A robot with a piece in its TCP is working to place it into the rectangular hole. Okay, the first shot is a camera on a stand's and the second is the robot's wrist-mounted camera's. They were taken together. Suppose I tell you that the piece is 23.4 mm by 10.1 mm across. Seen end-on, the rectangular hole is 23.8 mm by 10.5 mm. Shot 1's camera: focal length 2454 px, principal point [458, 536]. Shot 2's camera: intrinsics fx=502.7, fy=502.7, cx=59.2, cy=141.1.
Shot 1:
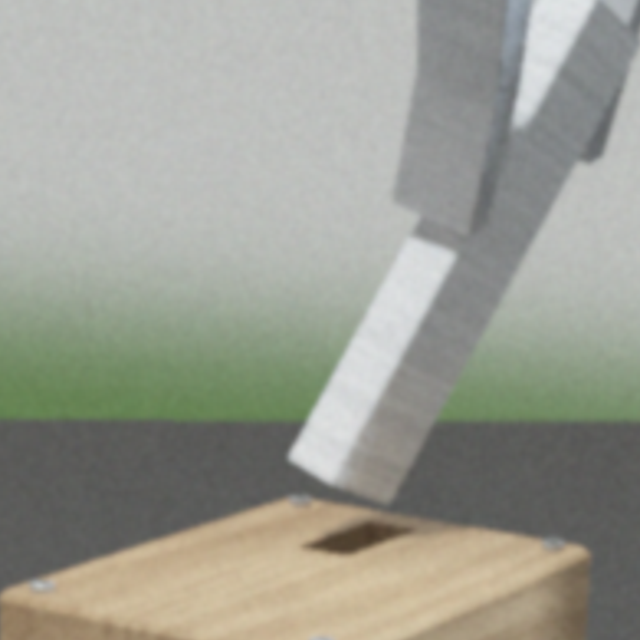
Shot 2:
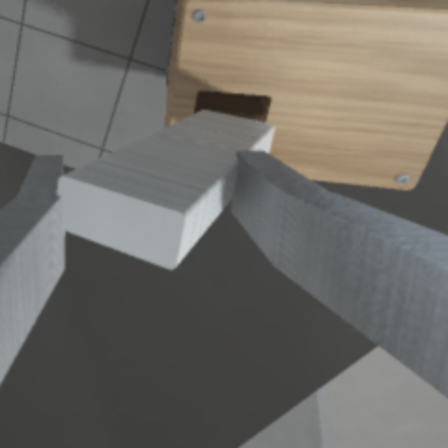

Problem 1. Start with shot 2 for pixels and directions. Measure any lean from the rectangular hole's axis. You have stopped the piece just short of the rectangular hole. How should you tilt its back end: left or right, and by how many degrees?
Right, 13°
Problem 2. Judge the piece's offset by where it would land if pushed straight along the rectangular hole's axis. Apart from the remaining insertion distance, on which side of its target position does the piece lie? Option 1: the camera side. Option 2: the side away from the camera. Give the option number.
2
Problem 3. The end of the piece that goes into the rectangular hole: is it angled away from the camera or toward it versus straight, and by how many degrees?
Away from the camera, 25°
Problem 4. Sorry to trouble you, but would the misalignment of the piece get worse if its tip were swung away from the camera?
Yes
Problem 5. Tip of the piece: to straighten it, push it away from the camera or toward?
Toward
